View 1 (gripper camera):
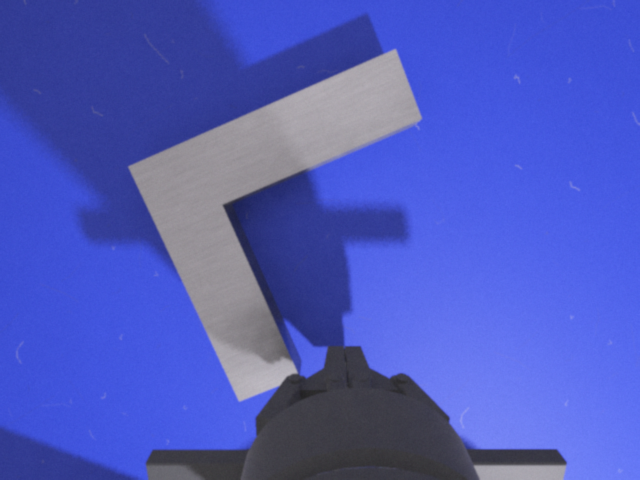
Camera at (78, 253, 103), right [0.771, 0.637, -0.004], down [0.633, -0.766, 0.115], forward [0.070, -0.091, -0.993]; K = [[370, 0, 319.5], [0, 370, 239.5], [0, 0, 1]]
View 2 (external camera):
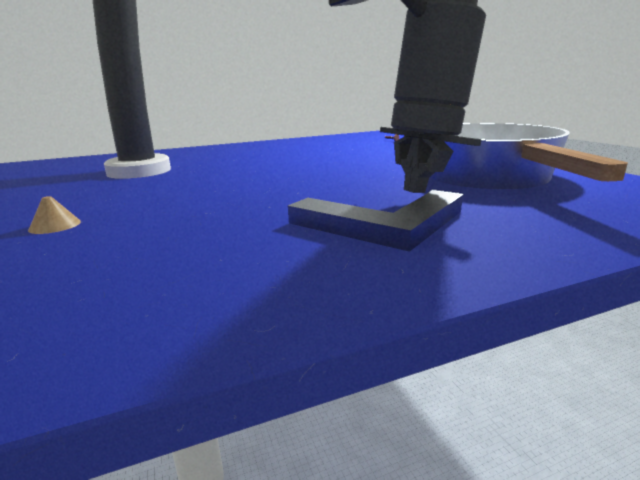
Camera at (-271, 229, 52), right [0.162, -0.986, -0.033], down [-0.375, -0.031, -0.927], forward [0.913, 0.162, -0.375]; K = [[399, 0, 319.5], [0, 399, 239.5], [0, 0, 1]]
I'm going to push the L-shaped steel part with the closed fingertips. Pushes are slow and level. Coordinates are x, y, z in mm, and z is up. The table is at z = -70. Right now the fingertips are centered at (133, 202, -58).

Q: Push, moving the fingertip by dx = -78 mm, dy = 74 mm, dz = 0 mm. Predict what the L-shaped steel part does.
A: It slides, and turns counterclockwise by about 15° (seen from above).
